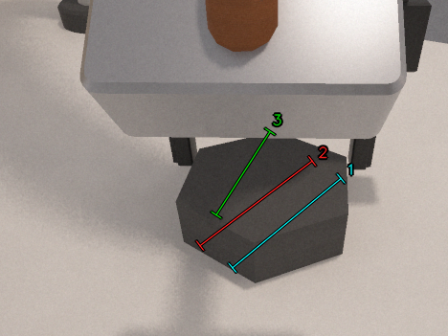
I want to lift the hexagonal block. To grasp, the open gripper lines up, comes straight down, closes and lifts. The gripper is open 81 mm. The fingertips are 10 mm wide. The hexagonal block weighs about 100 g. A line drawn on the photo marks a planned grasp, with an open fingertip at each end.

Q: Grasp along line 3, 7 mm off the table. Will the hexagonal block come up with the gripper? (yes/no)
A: no
